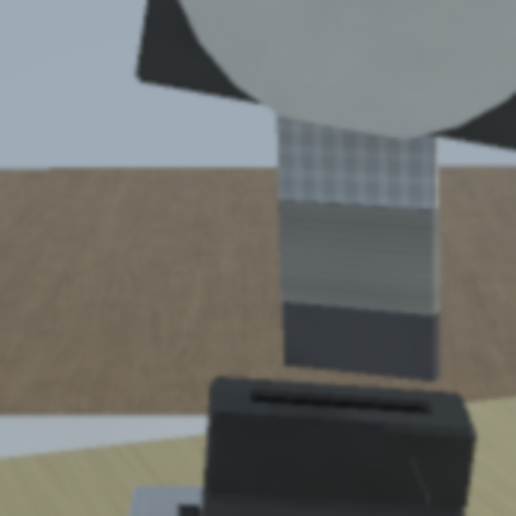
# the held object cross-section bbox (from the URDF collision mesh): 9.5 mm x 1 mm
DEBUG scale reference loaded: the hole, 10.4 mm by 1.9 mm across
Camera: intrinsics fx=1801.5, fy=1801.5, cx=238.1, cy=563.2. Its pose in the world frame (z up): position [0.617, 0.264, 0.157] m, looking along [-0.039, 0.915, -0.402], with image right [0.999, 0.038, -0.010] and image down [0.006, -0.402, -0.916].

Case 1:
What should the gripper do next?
Tilt the held object's rear end 7° to the right, pivoting on its tip. Roll it 27° anticlockwise, as seen from its rear end. Move the held object 1.0 mm to the left and 1.4 mm further from the camera. Then push it straight in.

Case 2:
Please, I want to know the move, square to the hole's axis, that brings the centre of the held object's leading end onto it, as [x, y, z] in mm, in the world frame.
[-0.9, 1.4, 0.1]

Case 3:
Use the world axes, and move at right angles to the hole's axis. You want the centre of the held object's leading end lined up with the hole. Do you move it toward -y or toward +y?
+y

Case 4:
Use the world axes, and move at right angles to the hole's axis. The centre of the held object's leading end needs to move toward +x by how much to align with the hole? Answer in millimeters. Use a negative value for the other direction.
-0.9

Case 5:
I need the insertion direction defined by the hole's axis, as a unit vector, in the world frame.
[-0.09, 0.00, -1.00]

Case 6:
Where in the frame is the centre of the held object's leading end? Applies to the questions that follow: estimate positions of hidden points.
[361, 371]

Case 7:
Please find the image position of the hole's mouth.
[341, 401]

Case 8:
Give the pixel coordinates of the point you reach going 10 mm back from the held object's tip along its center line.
[357, 203]

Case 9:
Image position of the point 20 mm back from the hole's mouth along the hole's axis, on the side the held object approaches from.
[376, 61]

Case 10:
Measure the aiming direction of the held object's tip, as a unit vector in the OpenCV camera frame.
[0.05, 0.91, 0.42]

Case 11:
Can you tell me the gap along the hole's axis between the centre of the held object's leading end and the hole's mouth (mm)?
2.5 mm

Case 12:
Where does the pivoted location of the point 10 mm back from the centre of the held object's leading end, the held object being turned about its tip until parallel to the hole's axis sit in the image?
[379, 203]

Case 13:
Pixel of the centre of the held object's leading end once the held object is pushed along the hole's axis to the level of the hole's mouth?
[356, 410]
